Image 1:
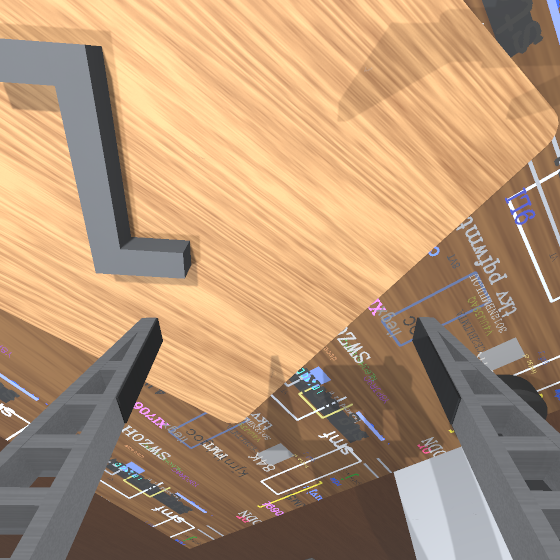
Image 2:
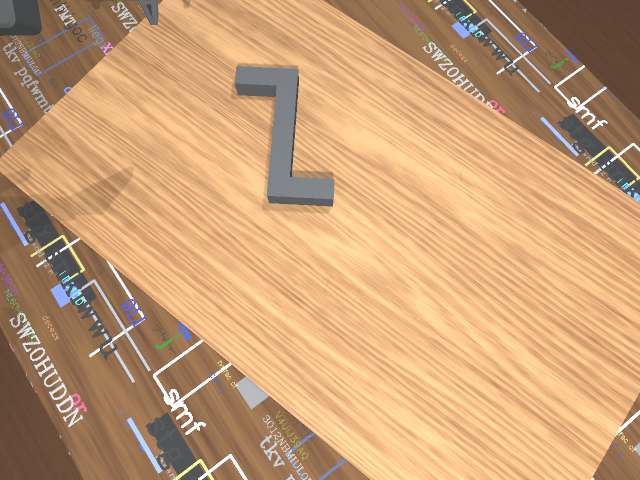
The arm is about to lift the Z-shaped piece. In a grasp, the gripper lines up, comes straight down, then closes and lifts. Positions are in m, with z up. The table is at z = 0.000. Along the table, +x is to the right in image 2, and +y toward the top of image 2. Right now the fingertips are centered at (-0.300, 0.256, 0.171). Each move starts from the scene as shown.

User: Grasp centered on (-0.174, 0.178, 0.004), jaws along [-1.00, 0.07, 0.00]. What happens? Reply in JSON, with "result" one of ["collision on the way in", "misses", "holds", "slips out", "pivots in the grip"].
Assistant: {"result": "collision on the way in"}

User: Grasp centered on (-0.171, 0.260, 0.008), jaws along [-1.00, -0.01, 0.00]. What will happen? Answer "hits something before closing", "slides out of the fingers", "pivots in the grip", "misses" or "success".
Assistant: success

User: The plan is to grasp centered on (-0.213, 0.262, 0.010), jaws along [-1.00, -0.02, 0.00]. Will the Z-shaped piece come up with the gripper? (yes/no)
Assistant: no

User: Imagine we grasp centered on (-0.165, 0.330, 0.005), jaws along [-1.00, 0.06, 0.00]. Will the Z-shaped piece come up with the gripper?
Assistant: No

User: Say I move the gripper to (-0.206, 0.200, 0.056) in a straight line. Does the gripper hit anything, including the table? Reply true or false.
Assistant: false

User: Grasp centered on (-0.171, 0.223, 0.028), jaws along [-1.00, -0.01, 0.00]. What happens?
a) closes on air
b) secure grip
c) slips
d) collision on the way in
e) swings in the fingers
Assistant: a

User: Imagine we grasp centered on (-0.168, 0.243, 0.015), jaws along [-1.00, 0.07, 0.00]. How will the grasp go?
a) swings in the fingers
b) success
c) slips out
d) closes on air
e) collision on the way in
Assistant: b
